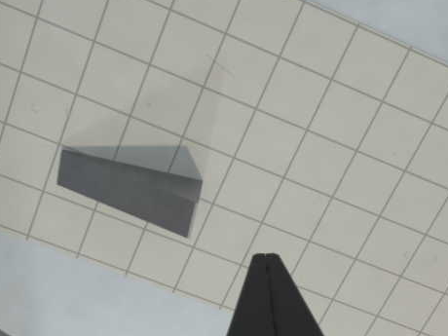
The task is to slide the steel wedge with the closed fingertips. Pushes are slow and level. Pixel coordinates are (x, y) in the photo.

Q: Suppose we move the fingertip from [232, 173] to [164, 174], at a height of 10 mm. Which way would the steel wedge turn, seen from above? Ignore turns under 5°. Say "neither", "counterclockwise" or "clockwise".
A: neither
